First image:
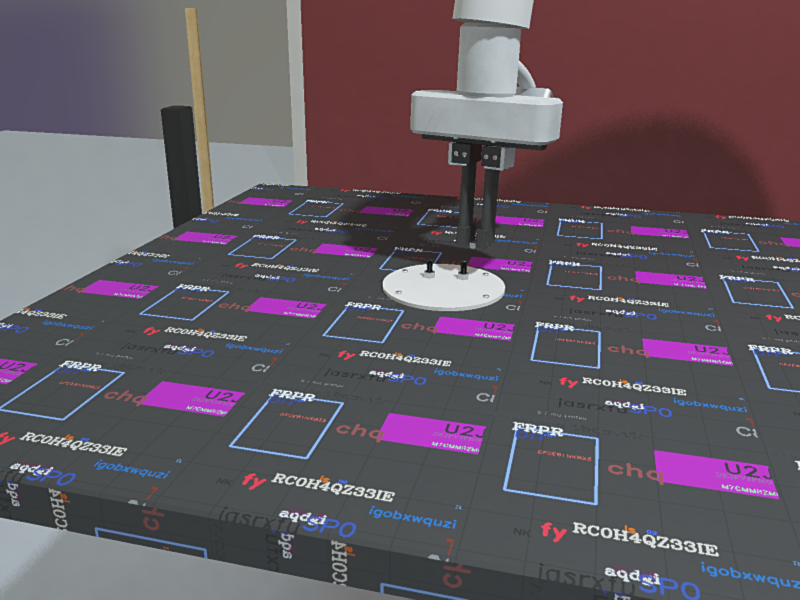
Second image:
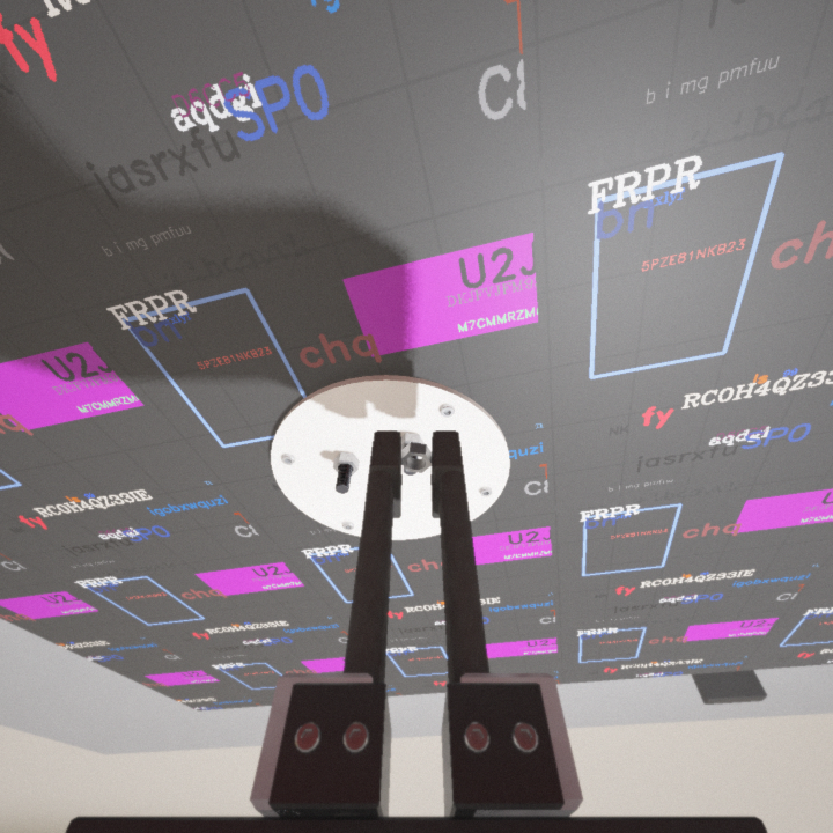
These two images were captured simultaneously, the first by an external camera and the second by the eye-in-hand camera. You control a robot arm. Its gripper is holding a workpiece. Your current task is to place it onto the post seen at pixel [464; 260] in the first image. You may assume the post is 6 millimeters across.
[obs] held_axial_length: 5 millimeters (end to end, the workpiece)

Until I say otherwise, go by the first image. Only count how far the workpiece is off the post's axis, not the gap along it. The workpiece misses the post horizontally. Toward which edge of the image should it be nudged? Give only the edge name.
left

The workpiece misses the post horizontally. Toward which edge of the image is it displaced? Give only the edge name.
right

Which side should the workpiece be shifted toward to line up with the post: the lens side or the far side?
the lens side

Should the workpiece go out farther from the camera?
No

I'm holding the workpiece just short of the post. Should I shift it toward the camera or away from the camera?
I should shift it toward the camera.
